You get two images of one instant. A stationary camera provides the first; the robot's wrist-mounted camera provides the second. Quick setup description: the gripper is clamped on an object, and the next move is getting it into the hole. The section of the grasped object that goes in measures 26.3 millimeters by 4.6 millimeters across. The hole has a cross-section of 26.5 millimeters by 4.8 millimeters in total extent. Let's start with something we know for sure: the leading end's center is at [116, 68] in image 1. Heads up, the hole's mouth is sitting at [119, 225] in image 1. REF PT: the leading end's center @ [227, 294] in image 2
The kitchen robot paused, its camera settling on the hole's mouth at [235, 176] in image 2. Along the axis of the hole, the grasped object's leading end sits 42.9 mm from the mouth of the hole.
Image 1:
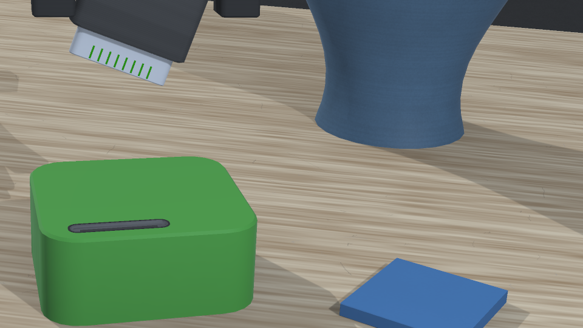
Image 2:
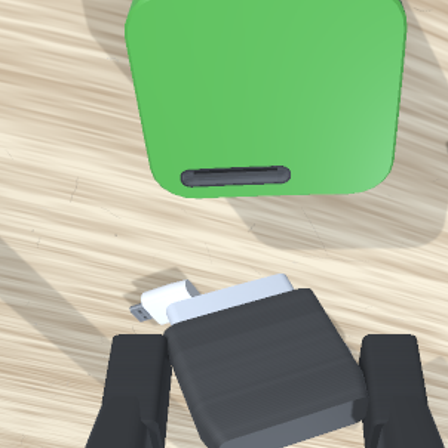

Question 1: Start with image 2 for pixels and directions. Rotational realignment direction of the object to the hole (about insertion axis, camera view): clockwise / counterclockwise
counterclockwise
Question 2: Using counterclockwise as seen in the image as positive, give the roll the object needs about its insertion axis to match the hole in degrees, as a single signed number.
2.4
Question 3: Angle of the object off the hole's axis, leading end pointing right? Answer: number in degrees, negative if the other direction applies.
-20.3
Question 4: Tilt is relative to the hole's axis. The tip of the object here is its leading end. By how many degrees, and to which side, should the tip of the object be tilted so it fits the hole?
20.3° to the right
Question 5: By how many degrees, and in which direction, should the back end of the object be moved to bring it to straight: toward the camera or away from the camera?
7.0°, away from the camera
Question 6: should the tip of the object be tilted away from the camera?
no
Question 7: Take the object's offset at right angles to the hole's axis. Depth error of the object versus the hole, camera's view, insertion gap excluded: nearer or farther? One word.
nearer
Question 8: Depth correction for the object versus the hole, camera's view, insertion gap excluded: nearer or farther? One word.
farther
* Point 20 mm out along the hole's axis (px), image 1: [119, 156]
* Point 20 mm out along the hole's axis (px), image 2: [233, 232]
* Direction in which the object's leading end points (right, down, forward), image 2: [-0.36, -0.72, 0.60]
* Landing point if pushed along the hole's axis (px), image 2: [232, 162]
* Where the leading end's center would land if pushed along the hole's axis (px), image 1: [115, 219]
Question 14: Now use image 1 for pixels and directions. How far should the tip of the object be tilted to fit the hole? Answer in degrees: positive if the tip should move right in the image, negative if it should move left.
+20.0°
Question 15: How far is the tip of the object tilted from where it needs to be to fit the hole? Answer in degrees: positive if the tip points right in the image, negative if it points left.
-20.0°
